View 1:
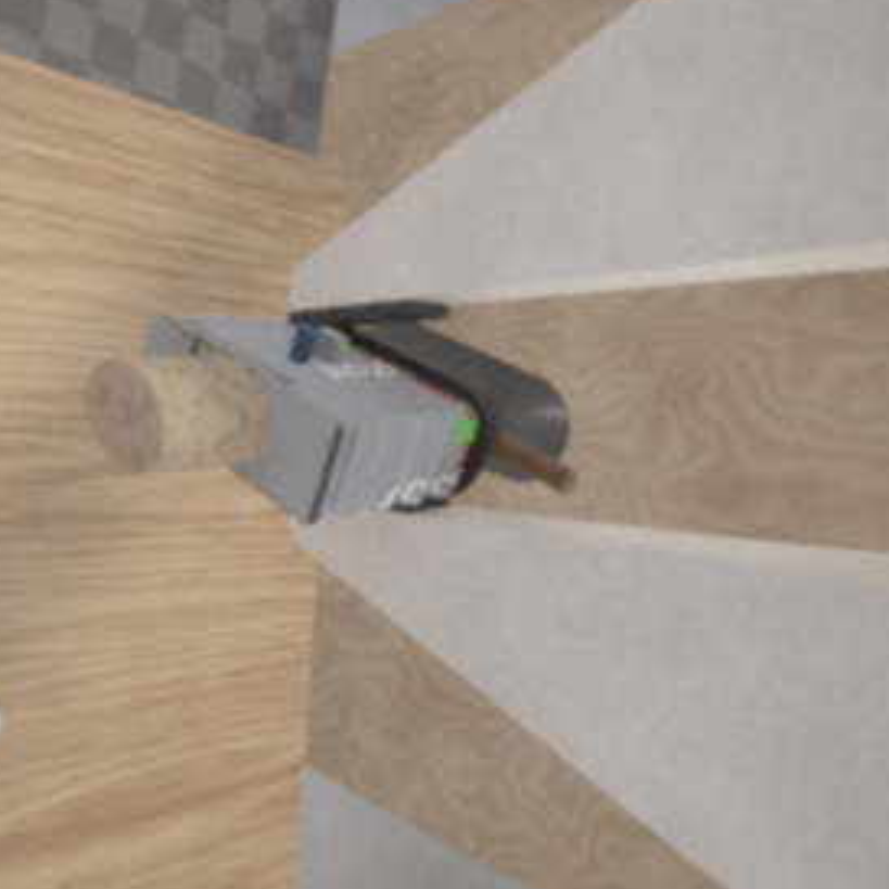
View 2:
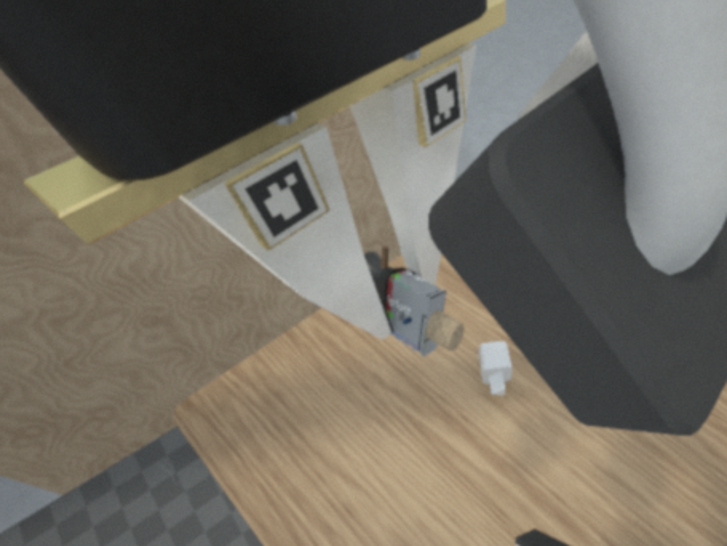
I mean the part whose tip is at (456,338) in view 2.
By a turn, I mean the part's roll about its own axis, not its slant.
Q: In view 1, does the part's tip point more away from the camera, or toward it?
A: toward

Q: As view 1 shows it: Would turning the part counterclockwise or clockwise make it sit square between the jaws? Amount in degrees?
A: counterclockwise, 24 degrees

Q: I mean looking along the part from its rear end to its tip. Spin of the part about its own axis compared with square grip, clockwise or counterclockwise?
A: counterclockwise
